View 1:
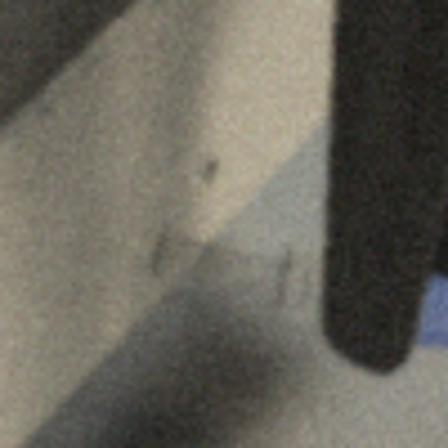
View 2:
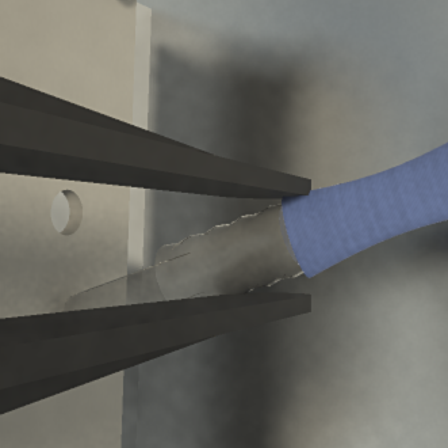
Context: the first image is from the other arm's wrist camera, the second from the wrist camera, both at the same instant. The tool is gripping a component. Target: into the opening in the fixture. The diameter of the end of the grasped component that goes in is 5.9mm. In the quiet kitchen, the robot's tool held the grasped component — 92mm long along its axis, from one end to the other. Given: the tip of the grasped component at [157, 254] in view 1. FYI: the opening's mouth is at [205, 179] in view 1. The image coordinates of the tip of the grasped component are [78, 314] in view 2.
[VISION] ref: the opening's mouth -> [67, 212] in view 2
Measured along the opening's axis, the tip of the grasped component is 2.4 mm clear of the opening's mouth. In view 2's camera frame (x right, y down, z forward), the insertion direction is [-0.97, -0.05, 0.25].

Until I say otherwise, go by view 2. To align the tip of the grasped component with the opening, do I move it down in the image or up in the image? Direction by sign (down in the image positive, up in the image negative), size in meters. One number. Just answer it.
-0.0144
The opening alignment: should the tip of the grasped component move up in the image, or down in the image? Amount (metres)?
Up, 0.0144 m
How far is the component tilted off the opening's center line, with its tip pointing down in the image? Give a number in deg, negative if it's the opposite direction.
21
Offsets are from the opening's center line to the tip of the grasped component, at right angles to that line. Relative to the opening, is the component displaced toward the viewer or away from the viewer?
Away from the viewer
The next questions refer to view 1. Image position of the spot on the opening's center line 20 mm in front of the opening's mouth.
[330, 244]
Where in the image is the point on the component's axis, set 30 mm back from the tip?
[383, 301]
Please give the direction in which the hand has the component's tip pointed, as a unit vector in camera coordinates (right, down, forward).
[-0.96, -0.20, 0.20]
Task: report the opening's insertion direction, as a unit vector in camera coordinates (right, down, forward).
[-0.80, -0.44, 0.42]
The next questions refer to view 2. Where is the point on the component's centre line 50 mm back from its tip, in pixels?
[396, 200]
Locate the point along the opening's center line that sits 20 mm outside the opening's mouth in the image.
[191, 218]
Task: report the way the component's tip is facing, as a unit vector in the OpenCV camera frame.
[-0.92, 0.31, 0.23]
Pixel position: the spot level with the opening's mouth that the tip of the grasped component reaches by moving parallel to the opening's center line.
[64, 313]
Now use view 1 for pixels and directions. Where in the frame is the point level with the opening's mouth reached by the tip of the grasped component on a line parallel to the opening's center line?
[142, 246]
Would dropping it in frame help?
No
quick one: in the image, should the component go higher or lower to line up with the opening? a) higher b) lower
a
